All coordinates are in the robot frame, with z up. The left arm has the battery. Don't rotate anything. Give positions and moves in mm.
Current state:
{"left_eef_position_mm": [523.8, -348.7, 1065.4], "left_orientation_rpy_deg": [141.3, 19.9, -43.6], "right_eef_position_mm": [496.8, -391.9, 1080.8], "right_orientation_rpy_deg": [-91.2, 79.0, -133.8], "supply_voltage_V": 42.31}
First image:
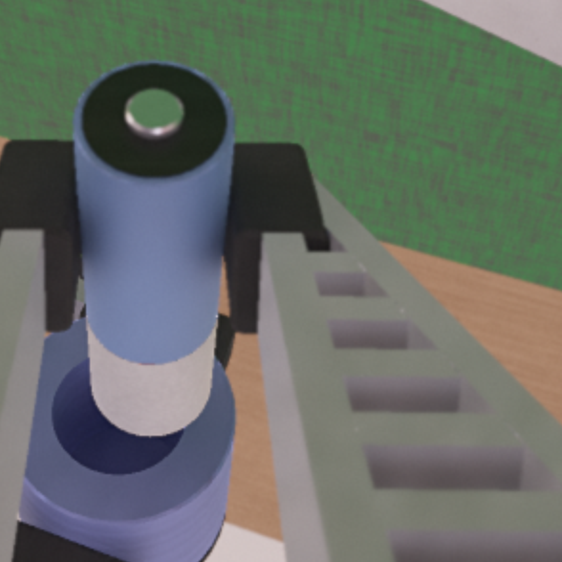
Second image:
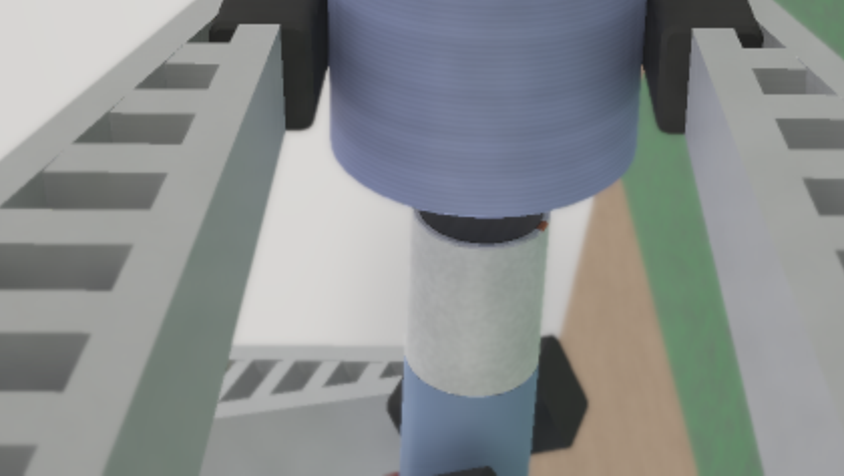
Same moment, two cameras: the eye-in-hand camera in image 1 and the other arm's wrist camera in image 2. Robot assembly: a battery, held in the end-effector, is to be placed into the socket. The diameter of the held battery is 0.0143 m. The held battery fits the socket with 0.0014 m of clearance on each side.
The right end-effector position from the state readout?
[496.8, -391.9, 1080.8]
